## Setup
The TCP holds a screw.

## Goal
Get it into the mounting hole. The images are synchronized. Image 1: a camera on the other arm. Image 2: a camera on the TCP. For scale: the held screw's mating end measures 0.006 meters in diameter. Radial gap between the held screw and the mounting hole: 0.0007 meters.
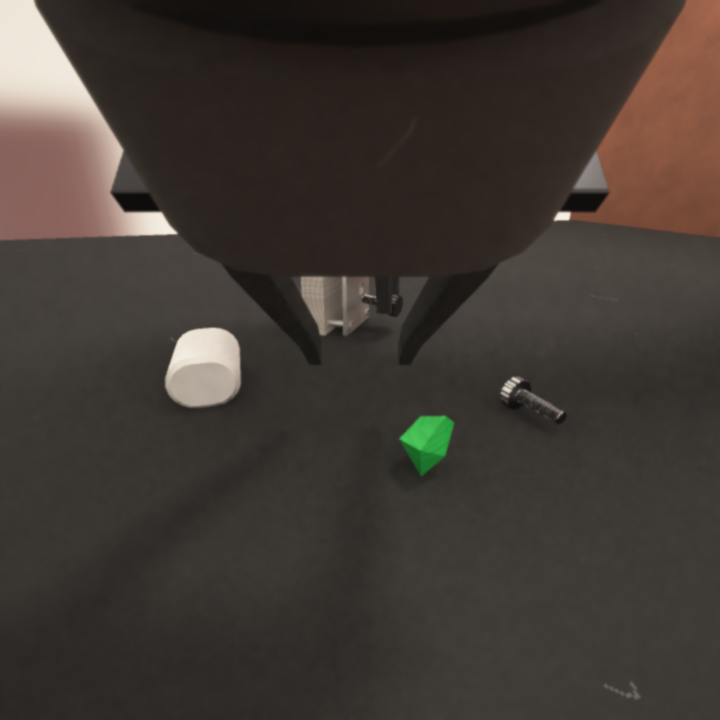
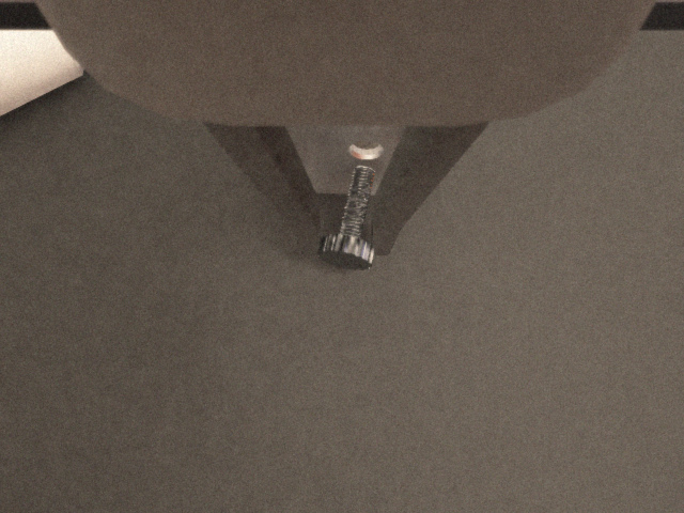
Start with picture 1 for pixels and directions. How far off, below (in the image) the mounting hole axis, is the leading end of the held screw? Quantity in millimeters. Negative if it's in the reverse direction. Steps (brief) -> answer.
Tip at (363, 298), mounting hole at (360, 288)
Gap along the axis ≈ 2.1 mm
Pushed straight in, it lands at (360, 298)
Its miss has a component of 9.9 px down in the image
Scale that way ≈ 1.49 px/mm
Offset = 9.9 / 1.49 = 6.6 mm
Answer: 6.6
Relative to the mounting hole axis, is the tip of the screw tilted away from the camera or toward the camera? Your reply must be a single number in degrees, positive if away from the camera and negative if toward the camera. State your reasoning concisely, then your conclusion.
If it were straight, the screw would be seen about 70° from end-on
It's seen about 63° from end-on
Its tail end leans 70 - 63 = 7° toward the camera, so its tip points away from the camera
Answer: 7
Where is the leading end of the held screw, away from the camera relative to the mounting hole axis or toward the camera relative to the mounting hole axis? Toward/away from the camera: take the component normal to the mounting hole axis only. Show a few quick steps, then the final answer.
Picture 1: tip at (363, 298), mounting hole at (360, 288)
Picture 2: tip at (364, 170), mounting hole at (366, 150)
Let g be the gap along the axis, d the offset away from picture 1's camera, and s the offset downward in picture 1
s ≈ 6.6 mm
In picture 1 it looks 2.5 mm out along the axis: 0.94 g + 0.34 d = 2.5
In picture 2 it looks -0.2 mm across the axis (right is positive): 0.96 d - 0.28 s = -0.2
Solving: g = 2.0 mm, d = 1.7 mm
Answer: Away
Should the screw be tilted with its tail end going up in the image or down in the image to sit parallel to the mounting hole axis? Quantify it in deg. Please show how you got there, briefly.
Tip at (363, 298)
20 mm back along its center line: (390, 304)
If it were straight, that would be at (391, 301)
The difference has a component of 3.1 px down in the image
At about 1.53 px/mm, that's 3.1 / 1.53 = 2.0 mm
Its tail end leans asin(2.0 / 20) = 6° that way, so its tip points up in the image
Answer: Up, 6°
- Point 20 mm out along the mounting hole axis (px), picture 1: (389, 291)
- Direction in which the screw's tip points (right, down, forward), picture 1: [-0.86, -0.26, 0.44]
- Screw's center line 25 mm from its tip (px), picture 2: (345, 256)
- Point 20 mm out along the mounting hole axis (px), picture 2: (363, 220)
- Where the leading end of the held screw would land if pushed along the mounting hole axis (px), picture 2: (364, 163)
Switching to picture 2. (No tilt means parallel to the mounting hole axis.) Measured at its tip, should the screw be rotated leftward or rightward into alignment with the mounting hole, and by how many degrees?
Leftward, 9°
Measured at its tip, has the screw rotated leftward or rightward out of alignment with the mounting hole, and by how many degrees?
Rightward, 9°
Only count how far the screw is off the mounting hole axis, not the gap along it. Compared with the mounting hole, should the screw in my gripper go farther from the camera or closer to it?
It should go closer to the camera.
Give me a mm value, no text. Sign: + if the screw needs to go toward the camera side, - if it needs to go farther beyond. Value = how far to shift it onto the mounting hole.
6.8
